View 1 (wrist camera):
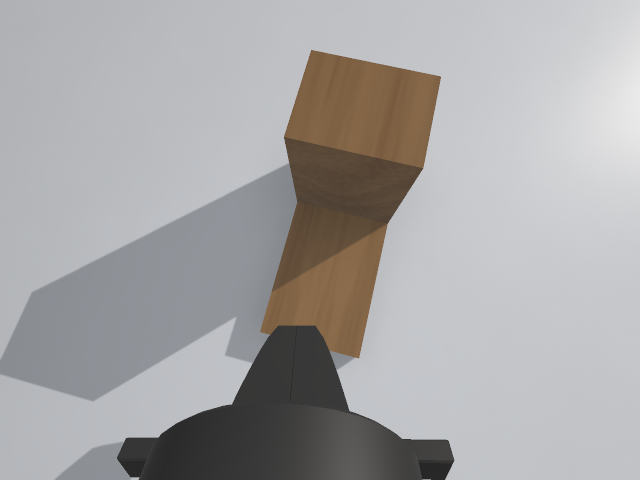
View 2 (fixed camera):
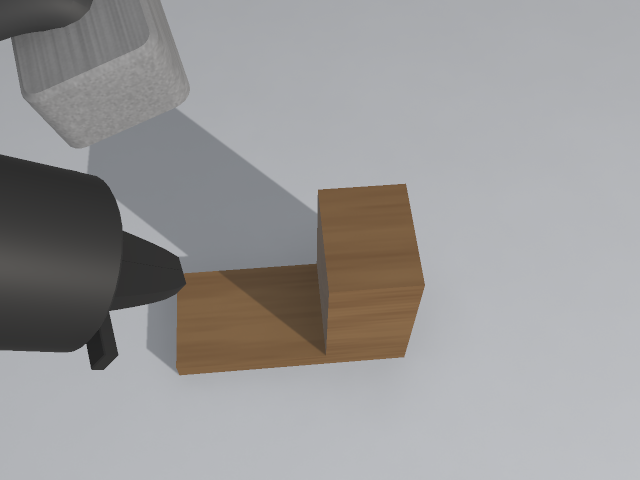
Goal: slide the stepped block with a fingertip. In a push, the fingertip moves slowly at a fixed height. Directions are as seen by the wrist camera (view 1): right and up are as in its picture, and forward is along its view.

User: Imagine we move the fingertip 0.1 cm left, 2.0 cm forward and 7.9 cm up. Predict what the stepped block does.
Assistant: It slides, and turns clockwise by about 20° (seen from above).

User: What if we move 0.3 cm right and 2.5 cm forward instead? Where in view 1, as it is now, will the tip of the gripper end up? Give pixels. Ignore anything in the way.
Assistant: (306, 316)

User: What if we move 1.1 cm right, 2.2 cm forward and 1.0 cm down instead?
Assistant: (324, 341)
